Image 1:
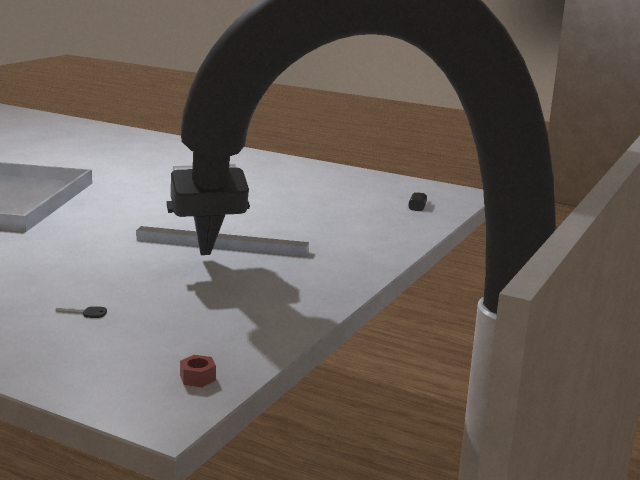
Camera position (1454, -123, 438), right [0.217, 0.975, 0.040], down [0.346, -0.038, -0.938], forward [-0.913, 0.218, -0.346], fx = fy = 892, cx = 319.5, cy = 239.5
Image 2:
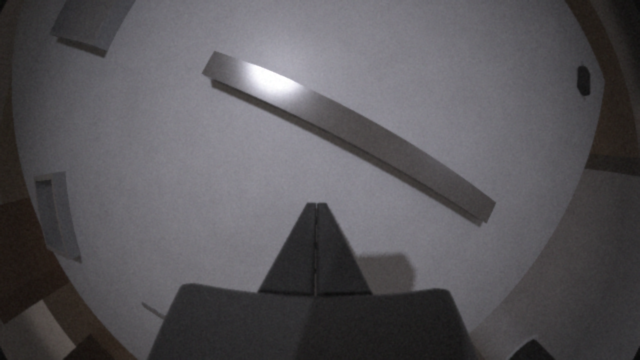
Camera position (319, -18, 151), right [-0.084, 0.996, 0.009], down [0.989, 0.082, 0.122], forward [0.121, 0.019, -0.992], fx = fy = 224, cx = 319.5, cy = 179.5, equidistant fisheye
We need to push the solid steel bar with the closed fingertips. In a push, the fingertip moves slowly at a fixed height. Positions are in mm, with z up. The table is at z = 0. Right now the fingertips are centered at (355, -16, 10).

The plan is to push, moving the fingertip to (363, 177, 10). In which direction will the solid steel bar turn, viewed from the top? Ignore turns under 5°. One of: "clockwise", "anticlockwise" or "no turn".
no turn

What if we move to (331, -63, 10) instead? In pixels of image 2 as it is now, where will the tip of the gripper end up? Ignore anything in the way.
(247, 165)

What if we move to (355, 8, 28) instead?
(359, 218)
